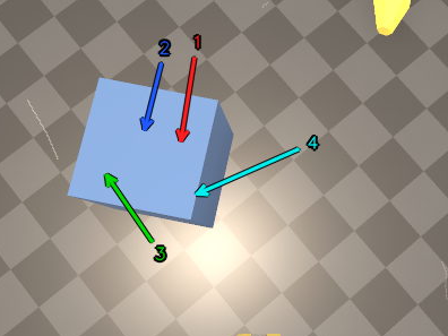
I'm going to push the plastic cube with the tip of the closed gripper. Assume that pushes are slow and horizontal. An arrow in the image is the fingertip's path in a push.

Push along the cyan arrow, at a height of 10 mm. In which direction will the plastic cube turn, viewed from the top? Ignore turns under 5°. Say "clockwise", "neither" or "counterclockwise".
clockwise
